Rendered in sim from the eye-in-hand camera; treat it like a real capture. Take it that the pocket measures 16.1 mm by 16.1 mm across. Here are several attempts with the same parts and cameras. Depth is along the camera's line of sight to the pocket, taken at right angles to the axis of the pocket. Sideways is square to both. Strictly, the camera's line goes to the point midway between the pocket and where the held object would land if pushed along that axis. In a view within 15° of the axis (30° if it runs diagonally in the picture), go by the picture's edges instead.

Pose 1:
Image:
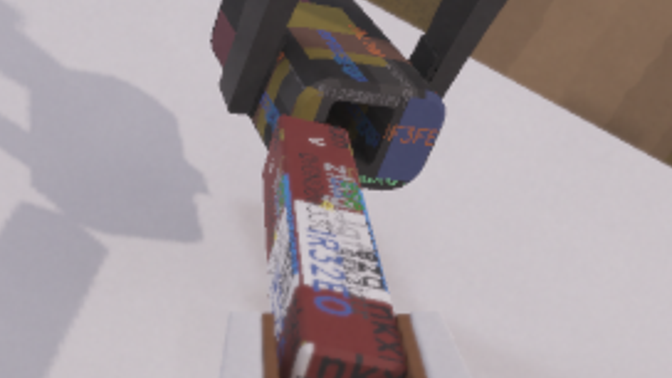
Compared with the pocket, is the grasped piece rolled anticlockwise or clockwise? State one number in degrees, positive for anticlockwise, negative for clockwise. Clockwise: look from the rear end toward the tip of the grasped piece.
+2
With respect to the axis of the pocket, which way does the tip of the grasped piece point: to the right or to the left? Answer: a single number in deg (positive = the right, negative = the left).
+8
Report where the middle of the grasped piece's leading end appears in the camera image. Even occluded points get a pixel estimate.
(304, 152)

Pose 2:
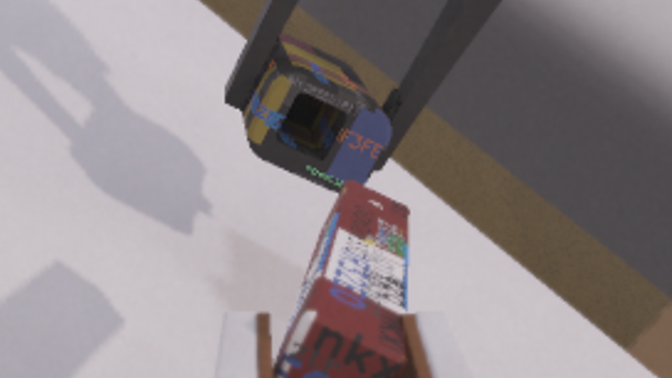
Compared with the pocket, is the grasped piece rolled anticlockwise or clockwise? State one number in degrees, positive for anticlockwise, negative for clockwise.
+2
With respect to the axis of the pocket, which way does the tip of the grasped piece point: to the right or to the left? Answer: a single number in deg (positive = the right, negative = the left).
+9
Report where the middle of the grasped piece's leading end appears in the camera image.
(364, 222)

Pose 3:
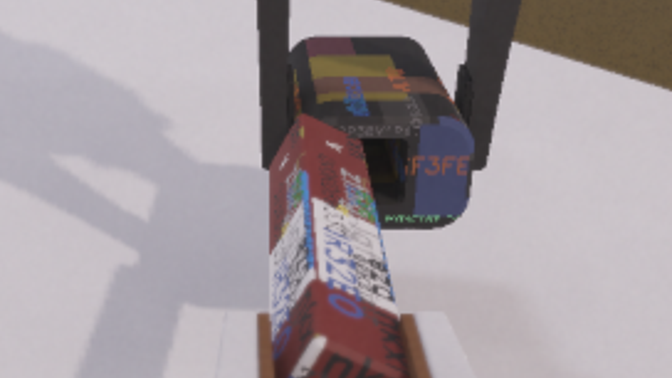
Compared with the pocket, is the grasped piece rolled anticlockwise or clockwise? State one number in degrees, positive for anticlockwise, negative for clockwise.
-26
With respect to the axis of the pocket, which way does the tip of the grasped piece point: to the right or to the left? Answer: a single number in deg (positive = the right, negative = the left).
+2
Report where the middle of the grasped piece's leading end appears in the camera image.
(315, 155)

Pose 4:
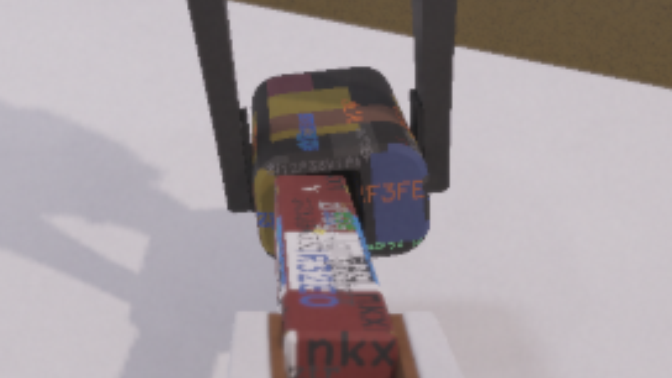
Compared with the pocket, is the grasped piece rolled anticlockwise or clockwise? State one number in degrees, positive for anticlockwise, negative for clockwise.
-6
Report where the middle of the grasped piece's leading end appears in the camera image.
(309, 208)

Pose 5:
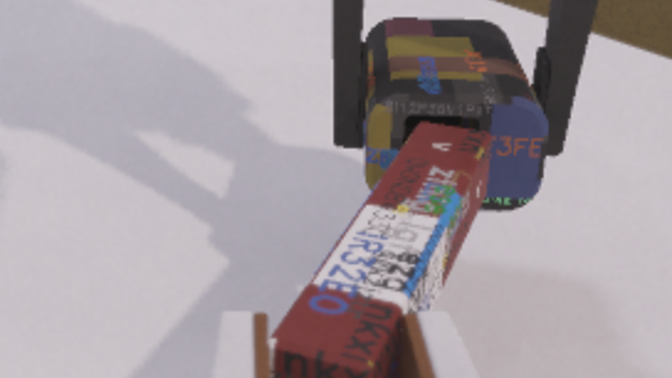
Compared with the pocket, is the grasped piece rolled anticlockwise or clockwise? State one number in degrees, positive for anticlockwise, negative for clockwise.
0
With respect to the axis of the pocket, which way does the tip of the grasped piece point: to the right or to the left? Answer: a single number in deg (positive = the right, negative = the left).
+18
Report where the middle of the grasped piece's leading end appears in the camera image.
(452, 158)

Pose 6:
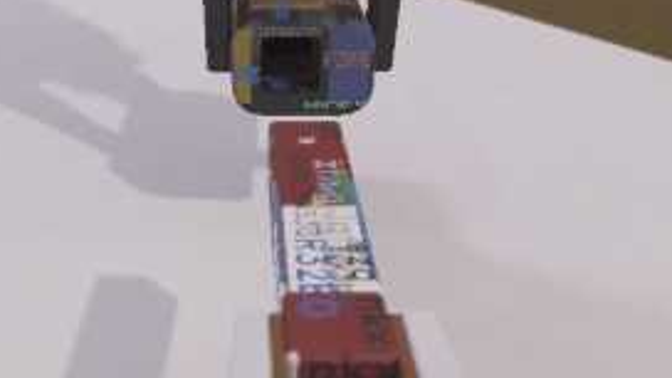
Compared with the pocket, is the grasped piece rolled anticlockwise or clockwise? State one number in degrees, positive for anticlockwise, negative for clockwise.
0
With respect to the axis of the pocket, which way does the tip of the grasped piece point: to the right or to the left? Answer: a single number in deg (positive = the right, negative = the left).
0
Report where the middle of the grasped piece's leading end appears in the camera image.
(303, 152)

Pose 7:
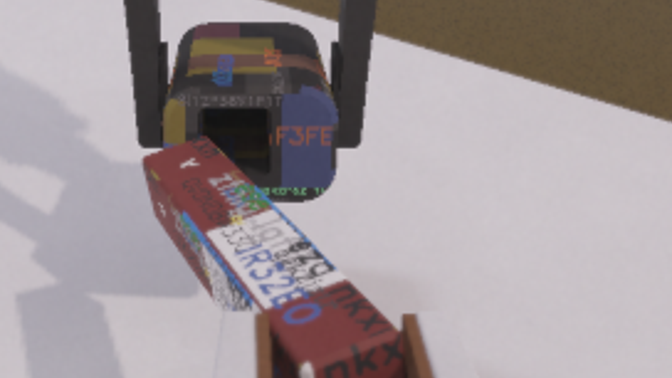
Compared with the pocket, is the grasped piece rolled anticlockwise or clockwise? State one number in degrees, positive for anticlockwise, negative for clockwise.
+11
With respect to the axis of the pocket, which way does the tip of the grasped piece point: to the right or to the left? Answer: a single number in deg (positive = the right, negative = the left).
-20
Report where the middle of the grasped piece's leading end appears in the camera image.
(181, 176)
